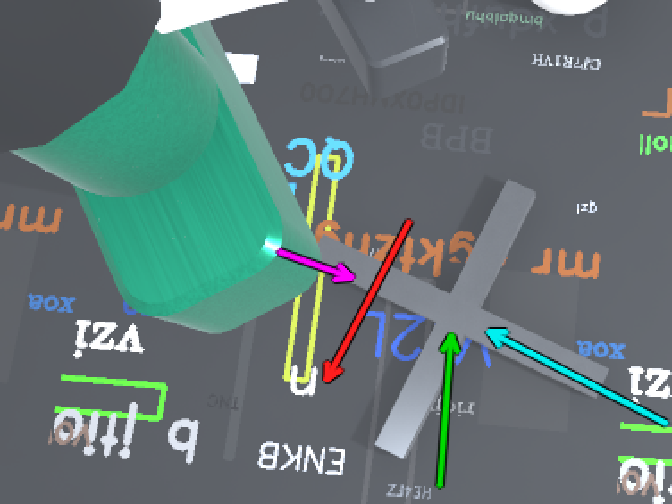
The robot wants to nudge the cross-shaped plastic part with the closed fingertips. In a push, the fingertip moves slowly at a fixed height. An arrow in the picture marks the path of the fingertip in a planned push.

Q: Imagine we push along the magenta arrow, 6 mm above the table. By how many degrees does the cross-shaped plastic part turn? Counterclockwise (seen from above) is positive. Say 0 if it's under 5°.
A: 0
